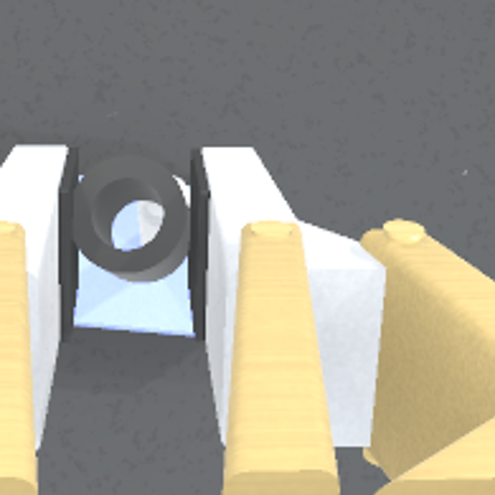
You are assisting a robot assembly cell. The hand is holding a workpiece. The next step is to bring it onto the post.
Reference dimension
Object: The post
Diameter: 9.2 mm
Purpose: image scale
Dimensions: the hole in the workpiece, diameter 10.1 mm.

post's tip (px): (164, 199)
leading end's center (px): (142, 231)
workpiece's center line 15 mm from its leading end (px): (132, 218)
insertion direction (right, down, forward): [-0.07, 0.26, 0.96]
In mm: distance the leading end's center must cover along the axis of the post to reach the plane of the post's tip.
Unclear from nearly end-on: roughly 0 to 15 mm. A look from the side would settle it.
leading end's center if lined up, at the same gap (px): (164, 196)
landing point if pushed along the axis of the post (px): (143, 233)
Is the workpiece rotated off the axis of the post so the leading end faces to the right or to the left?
right
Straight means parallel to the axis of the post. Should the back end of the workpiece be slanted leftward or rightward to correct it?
It should be slanted rightward.
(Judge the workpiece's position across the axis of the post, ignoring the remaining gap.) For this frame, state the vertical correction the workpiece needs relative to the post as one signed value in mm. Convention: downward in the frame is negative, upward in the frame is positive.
+5.8 mm
